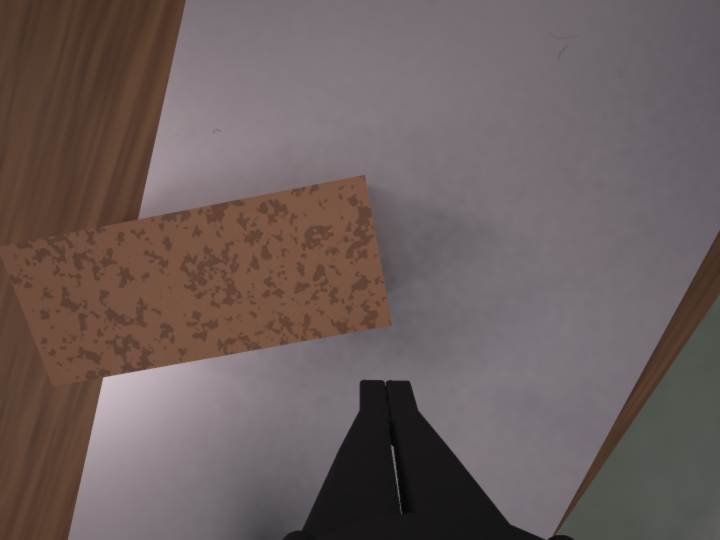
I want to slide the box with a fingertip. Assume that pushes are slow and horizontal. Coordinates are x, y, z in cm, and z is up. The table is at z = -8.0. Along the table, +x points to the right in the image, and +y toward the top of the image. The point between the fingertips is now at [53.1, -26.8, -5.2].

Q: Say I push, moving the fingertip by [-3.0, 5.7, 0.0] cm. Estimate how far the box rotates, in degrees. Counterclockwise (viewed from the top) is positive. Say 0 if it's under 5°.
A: 31

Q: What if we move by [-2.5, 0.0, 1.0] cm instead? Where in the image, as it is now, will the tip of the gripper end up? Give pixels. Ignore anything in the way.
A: [309, 407]

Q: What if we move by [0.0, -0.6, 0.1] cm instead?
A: [384, 406]
